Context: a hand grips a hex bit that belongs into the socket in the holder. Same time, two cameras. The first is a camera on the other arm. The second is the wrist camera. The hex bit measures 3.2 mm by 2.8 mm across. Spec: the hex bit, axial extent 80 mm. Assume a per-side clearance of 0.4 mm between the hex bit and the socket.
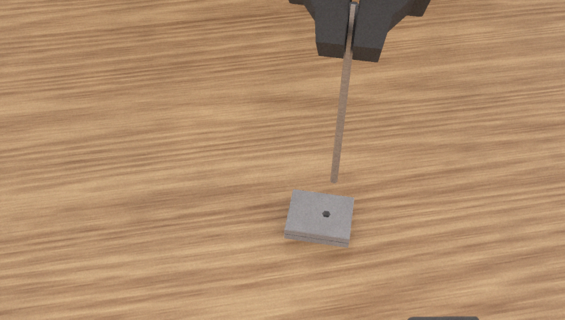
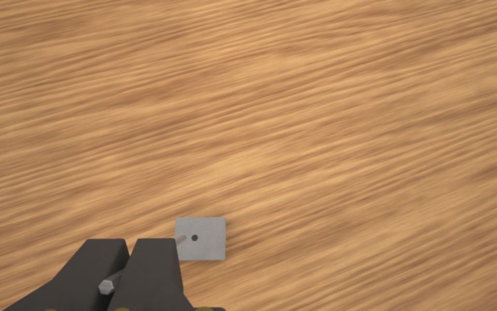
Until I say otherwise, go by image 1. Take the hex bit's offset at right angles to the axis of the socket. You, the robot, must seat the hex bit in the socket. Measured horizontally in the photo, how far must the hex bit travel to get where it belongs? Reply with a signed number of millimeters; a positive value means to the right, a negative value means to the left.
-2 mm

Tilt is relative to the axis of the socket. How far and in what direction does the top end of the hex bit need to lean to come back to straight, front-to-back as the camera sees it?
9° toward the camera
